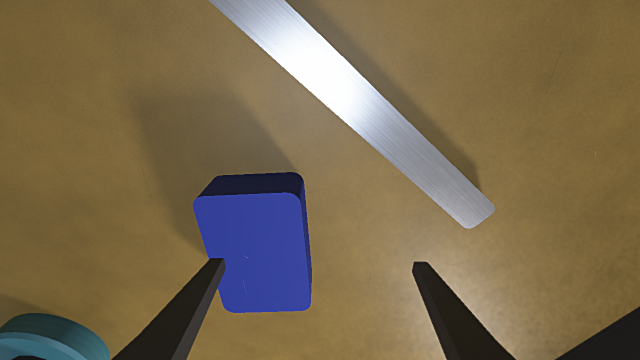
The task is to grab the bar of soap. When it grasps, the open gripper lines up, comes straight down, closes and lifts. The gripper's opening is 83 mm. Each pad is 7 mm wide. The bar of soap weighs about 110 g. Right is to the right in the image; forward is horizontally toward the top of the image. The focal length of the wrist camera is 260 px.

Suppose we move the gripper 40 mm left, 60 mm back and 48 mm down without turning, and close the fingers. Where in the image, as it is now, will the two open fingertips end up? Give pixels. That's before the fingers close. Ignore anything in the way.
(204, 278) and (321, 280)

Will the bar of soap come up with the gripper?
Yes.

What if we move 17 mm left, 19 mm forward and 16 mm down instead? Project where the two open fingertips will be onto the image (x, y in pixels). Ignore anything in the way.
(192, 206) and (371, 209)

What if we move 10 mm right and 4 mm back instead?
(249, 269) and (434, 273)
